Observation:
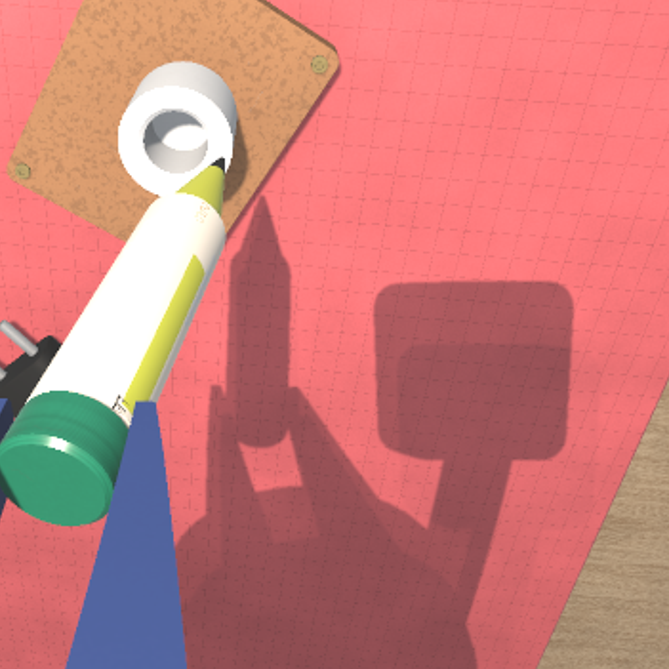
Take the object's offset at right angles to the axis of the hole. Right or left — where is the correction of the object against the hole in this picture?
Left

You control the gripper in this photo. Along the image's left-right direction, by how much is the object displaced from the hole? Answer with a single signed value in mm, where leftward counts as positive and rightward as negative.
-13.4 mm

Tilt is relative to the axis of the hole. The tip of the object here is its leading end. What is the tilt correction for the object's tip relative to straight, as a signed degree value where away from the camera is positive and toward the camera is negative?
+5°

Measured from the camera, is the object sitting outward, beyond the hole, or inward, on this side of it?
Inward

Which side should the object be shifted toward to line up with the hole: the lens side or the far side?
the far side

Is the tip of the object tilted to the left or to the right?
The tip is tilted to the right.

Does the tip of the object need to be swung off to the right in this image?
No.
